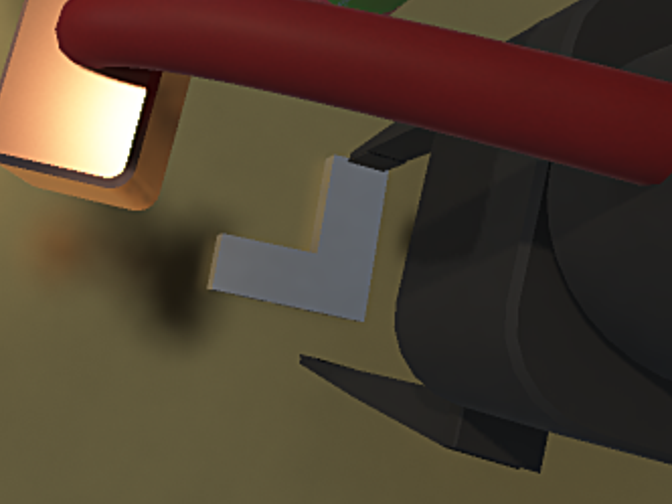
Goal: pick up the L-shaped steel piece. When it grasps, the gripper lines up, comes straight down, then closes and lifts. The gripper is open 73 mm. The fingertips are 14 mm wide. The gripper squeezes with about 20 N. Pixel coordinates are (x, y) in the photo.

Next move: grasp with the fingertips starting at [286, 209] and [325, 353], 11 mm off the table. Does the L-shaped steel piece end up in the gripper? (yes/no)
yes
